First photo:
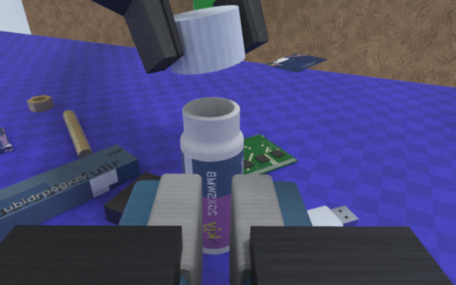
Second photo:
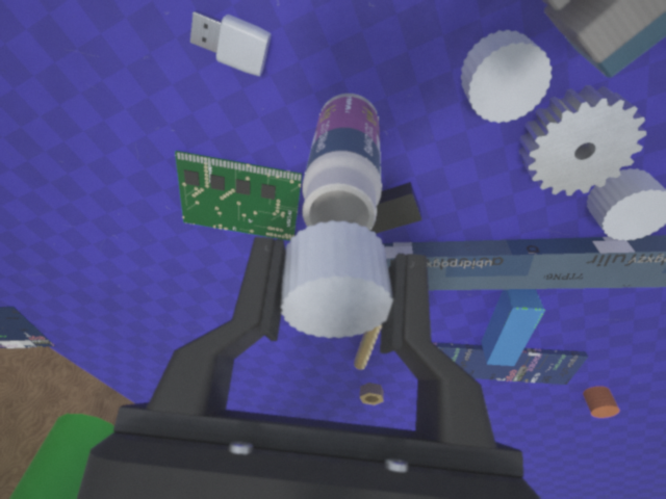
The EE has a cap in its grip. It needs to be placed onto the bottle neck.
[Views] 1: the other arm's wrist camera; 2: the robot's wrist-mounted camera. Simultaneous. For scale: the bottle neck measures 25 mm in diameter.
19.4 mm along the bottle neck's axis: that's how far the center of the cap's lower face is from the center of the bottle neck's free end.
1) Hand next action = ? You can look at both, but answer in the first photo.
Swing the cap's tail end 9° right, pivoting on its leading end. Shift the cap 0.6 mm right and 0.9 mm to the near side. Then push it straight on.
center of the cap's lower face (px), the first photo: (208, 62)
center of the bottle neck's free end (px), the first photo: (211, 107)
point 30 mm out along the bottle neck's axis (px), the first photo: (209, 36)
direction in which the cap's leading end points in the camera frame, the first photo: [0.16, 0.87, 0.46]
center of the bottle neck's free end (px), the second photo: (339, 216)
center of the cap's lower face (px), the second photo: (334, 256)
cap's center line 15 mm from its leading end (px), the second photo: (336, 297)
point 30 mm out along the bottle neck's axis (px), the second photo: (332, 279)
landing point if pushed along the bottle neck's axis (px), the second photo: (338, 218)
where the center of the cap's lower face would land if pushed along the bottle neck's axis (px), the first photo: (209, 106)
